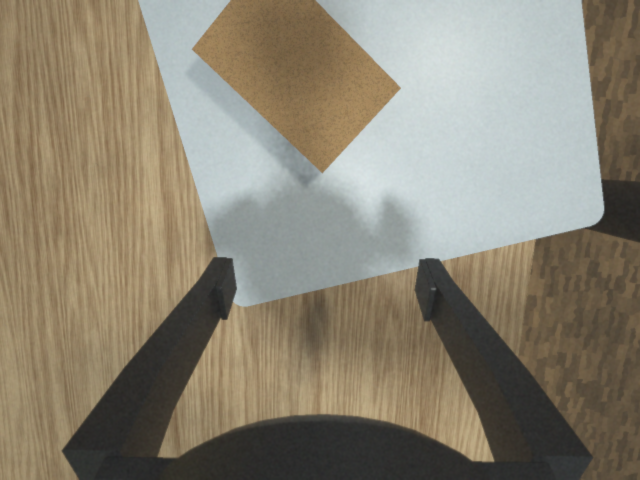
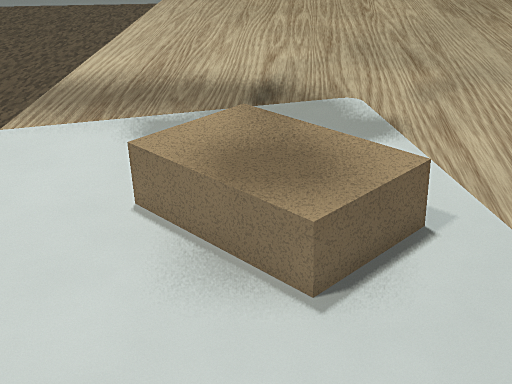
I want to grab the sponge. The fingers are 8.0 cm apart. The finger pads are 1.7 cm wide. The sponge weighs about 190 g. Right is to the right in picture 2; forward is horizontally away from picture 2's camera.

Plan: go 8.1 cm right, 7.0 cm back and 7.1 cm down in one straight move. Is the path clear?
Yes
